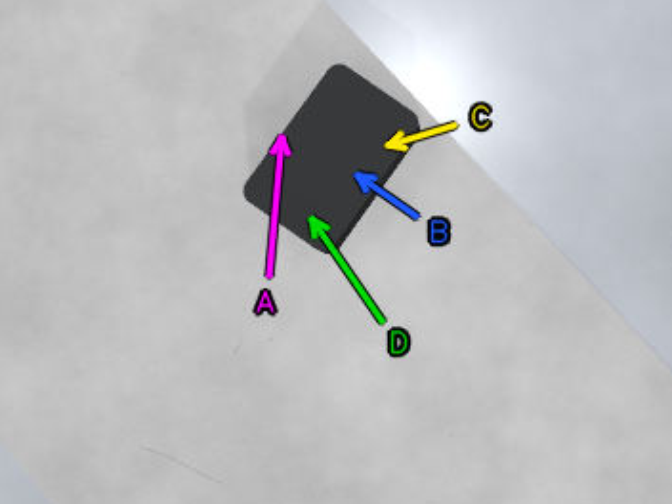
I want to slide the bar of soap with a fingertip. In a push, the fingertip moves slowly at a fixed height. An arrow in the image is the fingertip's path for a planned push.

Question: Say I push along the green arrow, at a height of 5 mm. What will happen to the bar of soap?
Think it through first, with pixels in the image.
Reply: The push goes from (382, 321) to (312, 219).
In the image, it goes mostly up.
The center of mass is at (333, 159).
The push's line passes left of the center of mass.
Pushing up, left of the center of mass, turns it clockwise.
Answer: It slides, and turns clockwise by about 20° (seen from above).
